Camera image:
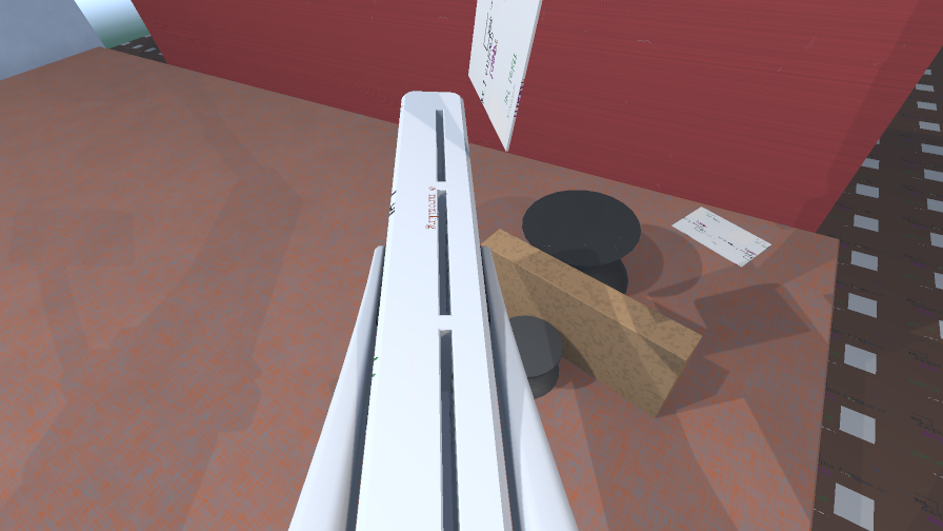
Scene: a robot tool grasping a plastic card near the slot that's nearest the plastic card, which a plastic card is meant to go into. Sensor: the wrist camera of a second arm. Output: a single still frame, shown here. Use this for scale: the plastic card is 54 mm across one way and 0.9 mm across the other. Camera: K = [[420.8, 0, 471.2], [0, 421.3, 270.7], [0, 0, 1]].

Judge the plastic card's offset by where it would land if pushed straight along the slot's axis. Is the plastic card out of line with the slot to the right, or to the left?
right
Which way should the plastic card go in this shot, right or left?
It should go left.
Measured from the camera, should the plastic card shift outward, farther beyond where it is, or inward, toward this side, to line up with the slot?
Inward
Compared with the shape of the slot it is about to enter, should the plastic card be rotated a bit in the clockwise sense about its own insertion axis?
Yes
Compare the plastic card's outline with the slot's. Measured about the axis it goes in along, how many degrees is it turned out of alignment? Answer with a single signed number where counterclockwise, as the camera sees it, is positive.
+12 degrees
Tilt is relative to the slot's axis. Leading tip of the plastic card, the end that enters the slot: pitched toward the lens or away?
Away
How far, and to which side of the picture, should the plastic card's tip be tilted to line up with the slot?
4° to the right
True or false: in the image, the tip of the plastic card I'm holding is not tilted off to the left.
False
